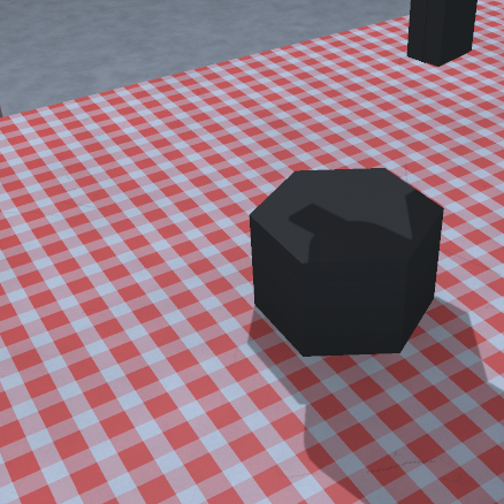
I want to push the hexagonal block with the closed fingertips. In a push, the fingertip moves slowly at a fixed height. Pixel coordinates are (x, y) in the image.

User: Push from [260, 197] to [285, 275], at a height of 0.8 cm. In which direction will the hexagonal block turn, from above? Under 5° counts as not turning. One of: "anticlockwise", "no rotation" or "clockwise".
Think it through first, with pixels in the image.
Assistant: In the image, it goes mostly down.
The center of mass is at [345, 258]. Projected to the push's height, it's at [344, 286].
The push's line passes left of the center of mass.
Pushing down, left of the center of mass, turns it counterclockwise.
Answer: anticlockwise
